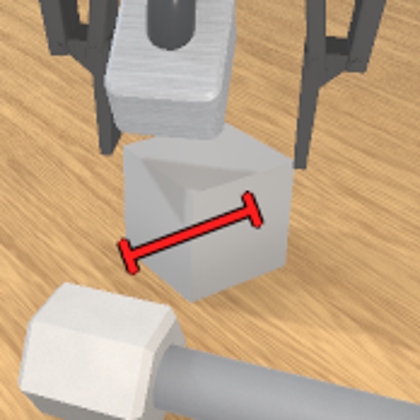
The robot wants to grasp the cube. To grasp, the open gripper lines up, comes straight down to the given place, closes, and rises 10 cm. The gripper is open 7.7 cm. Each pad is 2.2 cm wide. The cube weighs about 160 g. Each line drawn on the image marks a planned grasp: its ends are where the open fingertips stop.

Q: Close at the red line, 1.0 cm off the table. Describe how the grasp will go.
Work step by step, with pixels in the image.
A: Open fingertips: (128, 256) and (252, 209)
Way in: clear.
The fingers overlap it by 4.6 cm from their tips.
Width at the pads: 5.6 cm
Once gripped, the pads press on it head-on.
Weight: about 160 g
Center of mass: (205, 207), 0.9 cm horizontally from the middle of where it's gripped
The pads can hold that.
Answer: It's held firmly, and lifts cleanly.
